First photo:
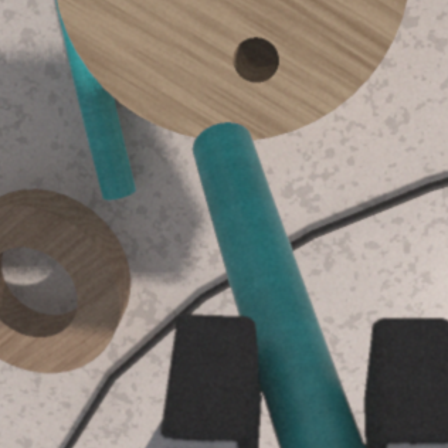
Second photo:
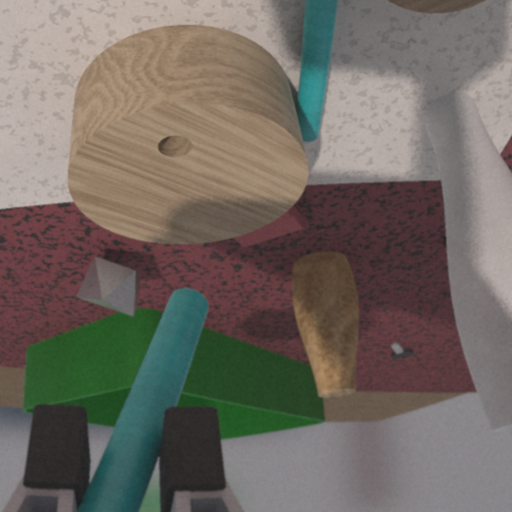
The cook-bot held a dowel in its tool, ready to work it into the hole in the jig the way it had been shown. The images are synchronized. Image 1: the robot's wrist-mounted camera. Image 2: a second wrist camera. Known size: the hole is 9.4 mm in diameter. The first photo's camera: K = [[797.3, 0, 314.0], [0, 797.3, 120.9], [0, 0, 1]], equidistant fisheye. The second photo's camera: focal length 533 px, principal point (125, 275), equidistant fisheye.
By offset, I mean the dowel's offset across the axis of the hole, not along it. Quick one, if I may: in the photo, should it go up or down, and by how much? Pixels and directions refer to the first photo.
Up, 4 mm

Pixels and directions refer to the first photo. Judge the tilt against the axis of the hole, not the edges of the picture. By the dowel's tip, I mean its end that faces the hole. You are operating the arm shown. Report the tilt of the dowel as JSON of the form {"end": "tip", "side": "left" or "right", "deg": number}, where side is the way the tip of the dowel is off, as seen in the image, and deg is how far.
{"end": "tip", "side": "left", "deg": 18}

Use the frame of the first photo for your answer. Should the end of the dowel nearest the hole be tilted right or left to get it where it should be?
right

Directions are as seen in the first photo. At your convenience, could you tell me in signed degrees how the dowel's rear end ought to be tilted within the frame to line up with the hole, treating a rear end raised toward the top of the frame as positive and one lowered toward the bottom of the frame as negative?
+27°

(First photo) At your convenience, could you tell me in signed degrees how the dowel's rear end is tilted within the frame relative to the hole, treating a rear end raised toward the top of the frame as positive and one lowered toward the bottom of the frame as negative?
-27°

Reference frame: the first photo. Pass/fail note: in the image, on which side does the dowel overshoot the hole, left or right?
Left

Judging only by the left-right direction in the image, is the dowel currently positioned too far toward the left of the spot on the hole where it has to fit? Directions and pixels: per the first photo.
Yes
